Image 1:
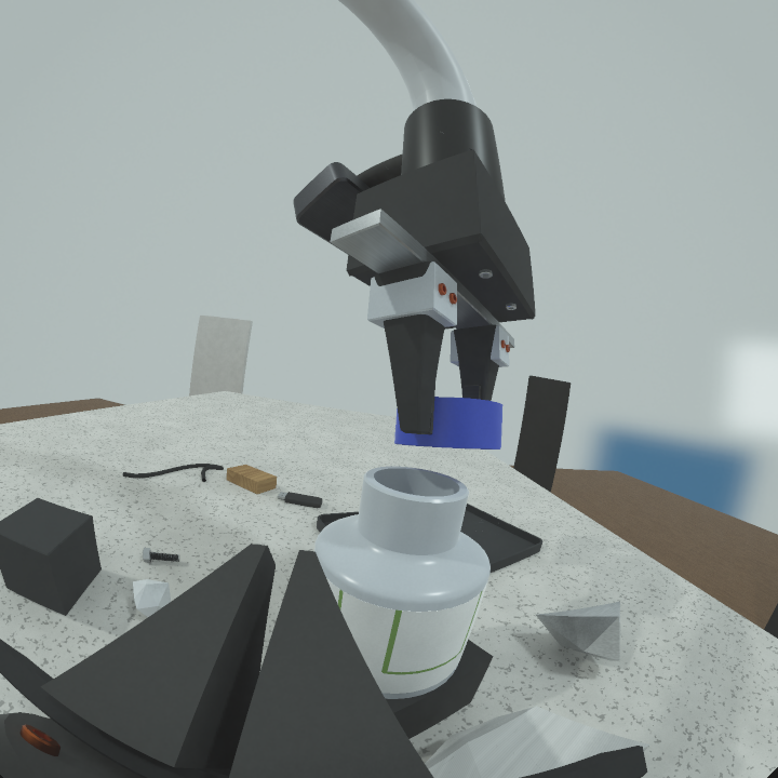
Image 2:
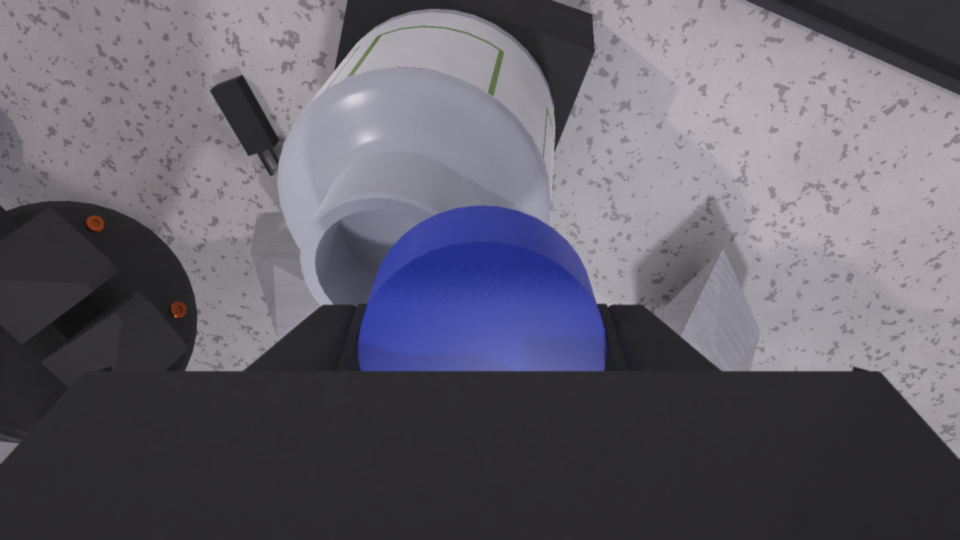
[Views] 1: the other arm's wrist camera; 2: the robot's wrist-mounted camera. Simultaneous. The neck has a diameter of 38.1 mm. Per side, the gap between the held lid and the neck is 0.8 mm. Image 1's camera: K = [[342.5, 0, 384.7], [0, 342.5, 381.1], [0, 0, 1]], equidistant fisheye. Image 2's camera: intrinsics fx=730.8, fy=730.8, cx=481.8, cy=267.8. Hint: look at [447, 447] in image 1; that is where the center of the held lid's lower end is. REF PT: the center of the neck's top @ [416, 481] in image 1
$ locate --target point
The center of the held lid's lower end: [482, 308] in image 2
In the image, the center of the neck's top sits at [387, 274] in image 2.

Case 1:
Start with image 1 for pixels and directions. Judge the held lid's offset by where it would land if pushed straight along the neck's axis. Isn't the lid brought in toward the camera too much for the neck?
No
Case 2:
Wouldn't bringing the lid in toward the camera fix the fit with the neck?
Yes
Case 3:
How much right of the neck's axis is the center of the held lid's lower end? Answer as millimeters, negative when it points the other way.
9.3
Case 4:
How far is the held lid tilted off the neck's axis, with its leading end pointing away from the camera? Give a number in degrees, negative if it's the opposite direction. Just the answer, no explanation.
-9.8
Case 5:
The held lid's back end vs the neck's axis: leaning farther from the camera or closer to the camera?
farther
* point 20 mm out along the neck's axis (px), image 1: [426, 426]
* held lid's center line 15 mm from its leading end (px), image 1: [449, 410]
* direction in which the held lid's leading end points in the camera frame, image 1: [-0.07, 0.98, -0.17]
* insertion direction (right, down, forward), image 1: [-0.14, 0.99, 0.02]
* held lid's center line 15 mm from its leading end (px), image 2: [482, 348]
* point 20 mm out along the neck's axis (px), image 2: [365, 334]
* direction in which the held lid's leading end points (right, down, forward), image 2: [0.00, -0.42, 0.91]
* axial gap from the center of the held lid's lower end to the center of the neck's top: 10.6 mm
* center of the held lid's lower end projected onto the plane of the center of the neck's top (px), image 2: [487, 278]
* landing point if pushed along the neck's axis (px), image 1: [443, 471]
